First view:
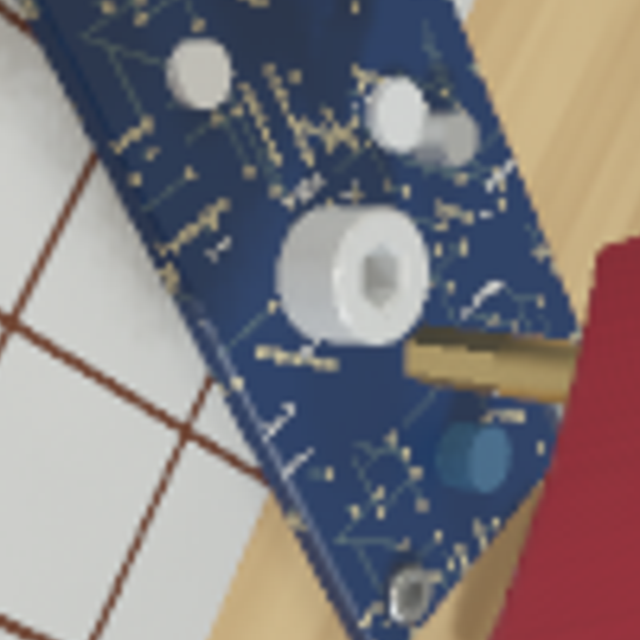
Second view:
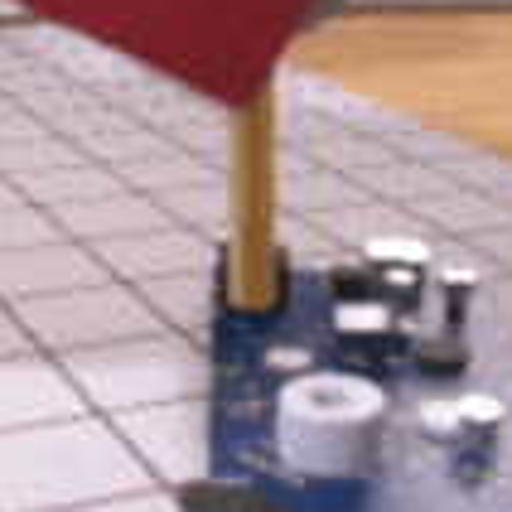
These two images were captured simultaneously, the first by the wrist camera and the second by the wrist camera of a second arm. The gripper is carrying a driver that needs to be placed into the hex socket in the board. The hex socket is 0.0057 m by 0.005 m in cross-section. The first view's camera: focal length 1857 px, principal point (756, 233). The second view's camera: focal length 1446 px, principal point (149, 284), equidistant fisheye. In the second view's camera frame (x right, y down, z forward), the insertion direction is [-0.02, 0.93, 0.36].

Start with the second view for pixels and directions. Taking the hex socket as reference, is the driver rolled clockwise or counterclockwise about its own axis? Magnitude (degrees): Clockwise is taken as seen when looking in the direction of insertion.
Can't tell exactly from this view: somewhere between 22 deg clockwise and 7 deg counterclockwise. I'd look again from closer, or from another side.
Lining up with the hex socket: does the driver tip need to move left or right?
Right
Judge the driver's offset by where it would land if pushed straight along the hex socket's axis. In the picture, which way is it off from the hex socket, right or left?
left
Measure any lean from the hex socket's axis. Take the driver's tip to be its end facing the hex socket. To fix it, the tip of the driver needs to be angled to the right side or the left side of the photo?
It needs to be angled to the left side.
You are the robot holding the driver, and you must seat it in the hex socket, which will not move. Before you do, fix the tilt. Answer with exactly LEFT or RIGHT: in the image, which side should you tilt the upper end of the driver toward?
RIGHT
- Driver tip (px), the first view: (421, 353)
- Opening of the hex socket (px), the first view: (385, 276)
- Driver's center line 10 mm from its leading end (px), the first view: (514, 366)
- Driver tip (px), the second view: (253, 303)
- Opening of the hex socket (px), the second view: (333, 396)
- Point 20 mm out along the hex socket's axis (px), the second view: (345, 226)
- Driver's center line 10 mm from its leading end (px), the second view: (252, 215)
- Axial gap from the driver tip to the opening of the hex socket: 11 mm
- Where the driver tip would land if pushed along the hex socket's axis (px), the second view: (249, 395)
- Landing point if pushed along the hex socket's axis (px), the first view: (321, 344)
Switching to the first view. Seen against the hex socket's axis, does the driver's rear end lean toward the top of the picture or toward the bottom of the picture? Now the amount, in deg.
2 deg down
